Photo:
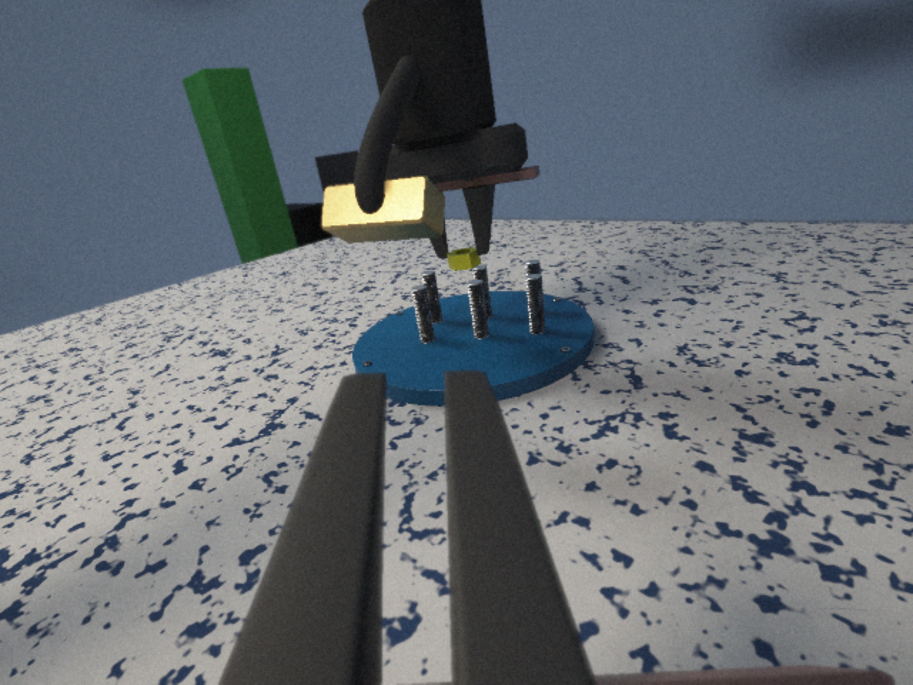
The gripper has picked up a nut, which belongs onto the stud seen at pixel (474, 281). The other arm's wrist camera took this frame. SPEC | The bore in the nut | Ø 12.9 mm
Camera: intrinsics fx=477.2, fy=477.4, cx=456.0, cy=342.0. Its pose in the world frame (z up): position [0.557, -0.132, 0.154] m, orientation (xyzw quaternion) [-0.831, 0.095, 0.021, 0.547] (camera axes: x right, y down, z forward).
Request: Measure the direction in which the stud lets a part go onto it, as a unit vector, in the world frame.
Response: [0.00, 0.00, -1.00]

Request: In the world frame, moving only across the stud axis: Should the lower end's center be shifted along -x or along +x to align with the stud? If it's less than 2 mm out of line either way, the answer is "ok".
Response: +x

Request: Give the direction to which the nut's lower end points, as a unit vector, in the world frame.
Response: [0.03, -0.01, -1.00]

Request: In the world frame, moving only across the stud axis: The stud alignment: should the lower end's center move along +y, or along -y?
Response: +y

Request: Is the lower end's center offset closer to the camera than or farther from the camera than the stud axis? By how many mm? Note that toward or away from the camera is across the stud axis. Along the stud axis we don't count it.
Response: Can't tell exactly from this view: probably between 18.0 mm closer and 2.0 mm closer. I'd look again from closer, or from another side.

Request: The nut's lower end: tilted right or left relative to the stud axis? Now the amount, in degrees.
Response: Right, 2 degrees

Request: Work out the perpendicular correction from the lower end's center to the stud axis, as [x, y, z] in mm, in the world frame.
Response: [7.1, 13.6, 0.0]
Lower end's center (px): [465, 266]
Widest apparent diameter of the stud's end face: 16 px
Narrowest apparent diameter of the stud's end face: 5 px
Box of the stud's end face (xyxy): [466, 279, 482, 284]
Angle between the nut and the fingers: 0 degrees
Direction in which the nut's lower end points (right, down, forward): [0.17, 0.91, 0.39]
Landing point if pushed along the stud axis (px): [468, 288]
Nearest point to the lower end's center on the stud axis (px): [472, 259]
